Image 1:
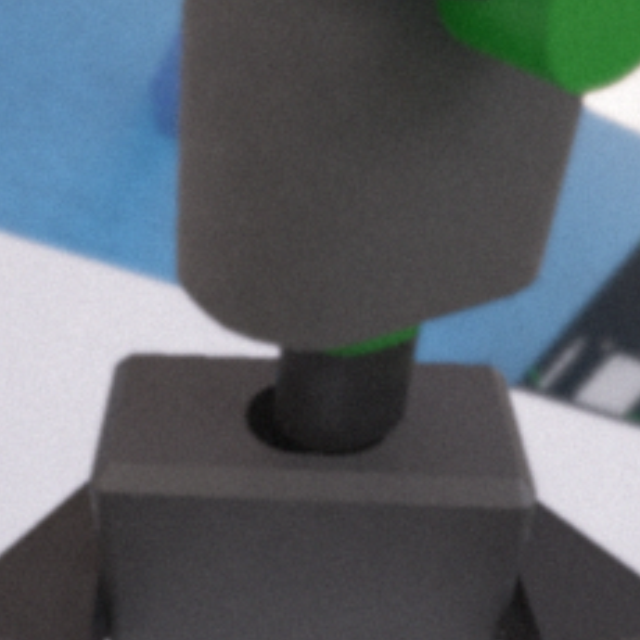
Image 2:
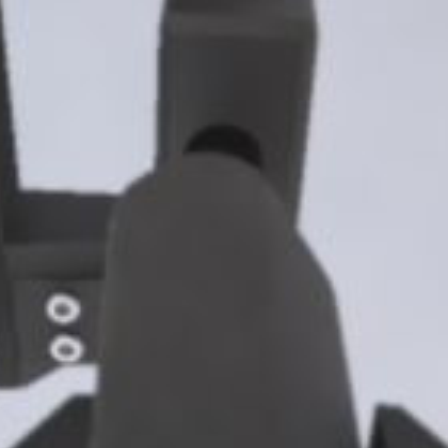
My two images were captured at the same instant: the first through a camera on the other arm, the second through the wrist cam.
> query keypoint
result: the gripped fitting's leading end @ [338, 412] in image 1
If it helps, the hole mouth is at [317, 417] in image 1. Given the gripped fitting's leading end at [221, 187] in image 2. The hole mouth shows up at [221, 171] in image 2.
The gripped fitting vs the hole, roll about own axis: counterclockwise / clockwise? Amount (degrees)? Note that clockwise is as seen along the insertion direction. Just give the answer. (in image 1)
32° counterclockwise

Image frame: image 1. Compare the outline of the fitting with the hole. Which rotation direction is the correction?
Clockwise

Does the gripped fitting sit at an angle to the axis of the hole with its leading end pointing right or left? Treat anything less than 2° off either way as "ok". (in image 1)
Left

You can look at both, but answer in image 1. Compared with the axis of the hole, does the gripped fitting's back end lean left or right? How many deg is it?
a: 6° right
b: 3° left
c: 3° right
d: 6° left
c

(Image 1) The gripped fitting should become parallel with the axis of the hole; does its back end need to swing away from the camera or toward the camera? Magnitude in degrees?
3° toward

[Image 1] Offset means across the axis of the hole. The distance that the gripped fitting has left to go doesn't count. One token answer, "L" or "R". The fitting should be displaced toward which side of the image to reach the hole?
L
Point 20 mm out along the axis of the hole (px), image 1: [329, 240]
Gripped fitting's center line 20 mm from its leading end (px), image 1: [365, 229]
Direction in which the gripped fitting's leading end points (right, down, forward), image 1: [-0.05, 0.84, 0.55]
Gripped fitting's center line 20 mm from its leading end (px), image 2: [226, 282]
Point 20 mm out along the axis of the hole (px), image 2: [218, 258]
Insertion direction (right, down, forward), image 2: [0.09, -0.53, 0.84]
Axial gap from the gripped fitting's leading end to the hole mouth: 0.06 cm
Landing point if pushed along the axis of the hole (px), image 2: [221, 184]
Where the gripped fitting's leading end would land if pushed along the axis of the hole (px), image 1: [338, 417]
